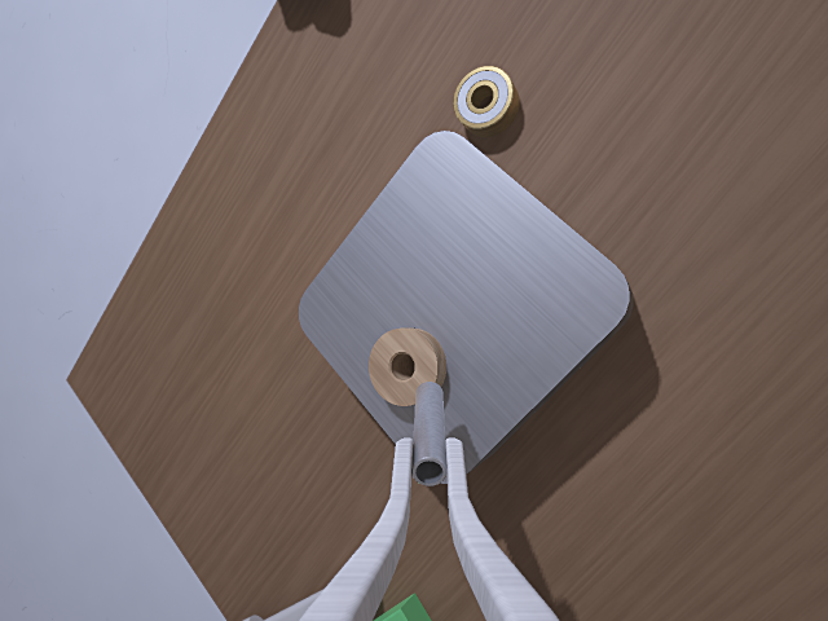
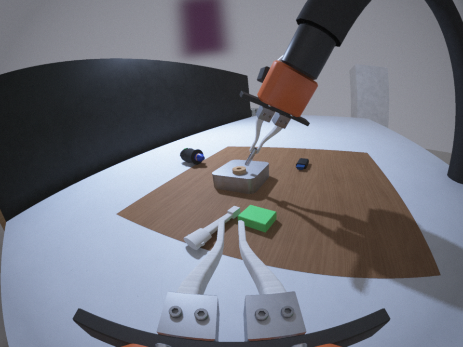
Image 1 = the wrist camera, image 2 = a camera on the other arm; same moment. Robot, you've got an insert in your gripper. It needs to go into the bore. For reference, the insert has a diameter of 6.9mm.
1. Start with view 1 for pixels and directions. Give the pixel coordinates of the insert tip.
(429, 393)

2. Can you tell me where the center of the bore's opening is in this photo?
(402, 366)

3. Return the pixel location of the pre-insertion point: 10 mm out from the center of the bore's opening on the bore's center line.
(383, 369)

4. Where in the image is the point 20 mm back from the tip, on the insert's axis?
(429, 440)

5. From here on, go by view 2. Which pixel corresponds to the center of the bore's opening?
(239, 168)

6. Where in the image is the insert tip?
(246, 164)

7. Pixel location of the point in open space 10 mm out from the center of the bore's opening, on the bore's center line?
(238, 162)

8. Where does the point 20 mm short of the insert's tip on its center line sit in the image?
(252, 154)

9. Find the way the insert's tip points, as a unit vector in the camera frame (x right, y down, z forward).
[-0.38, 0.72, 0.58]

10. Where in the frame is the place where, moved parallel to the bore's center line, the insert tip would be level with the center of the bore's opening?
(247, 168)

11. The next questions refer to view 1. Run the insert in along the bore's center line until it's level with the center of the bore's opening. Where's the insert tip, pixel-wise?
(438, 391)

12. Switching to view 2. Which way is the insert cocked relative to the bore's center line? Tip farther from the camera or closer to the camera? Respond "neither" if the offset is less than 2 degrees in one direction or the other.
farther

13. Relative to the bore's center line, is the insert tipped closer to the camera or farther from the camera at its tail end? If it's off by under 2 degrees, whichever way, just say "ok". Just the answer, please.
closer

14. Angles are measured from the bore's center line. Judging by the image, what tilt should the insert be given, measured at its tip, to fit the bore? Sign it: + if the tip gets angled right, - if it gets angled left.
28°

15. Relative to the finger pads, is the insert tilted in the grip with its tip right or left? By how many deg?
0 degrees

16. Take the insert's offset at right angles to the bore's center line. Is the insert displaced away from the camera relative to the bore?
No

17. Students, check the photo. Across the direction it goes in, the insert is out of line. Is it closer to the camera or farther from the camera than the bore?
Closer

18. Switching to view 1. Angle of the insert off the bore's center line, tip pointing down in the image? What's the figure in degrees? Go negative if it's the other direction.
-27

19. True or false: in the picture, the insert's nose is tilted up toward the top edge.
True

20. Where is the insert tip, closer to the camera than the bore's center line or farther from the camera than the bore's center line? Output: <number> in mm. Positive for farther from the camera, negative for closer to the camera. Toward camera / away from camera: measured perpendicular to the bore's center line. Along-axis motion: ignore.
-9

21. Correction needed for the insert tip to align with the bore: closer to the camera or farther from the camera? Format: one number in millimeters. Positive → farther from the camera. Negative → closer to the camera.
9
